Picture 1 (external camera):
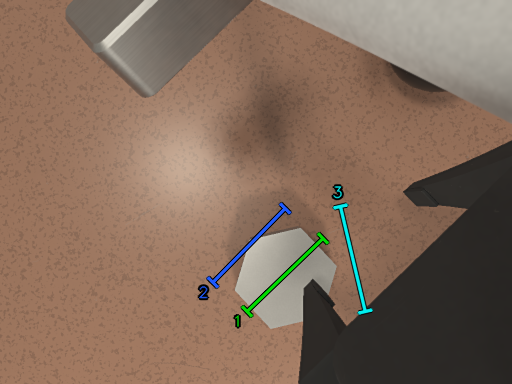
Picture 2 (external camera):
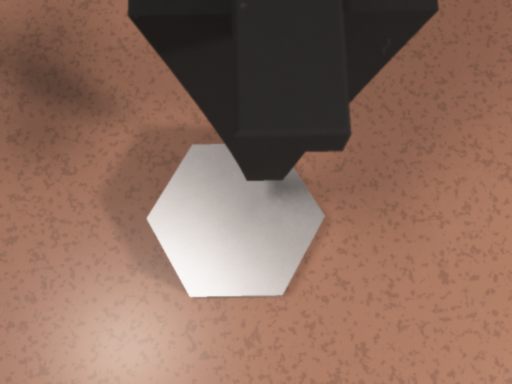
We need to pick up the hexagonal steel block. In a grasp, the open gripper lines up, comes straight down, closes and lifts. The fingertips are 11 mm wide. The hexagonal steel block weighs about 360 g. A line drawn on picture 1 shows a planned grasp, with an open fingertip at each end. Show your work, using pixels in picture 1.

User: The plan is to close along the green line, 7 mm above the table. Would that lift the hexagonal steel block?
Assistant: Open fingertips: (247, 311) and (323, 238)
Way in: clear.
The fingers overlap it by 11 mm from their tips.
Width at the pads: 55 mm
Once gripped, the pads press on it head-on.
Weight: about 360 g
Center of mass: (284, 275), 1 mm horizontally from the middle of where it's gripped
The pads can hold that.
Answer: Yes
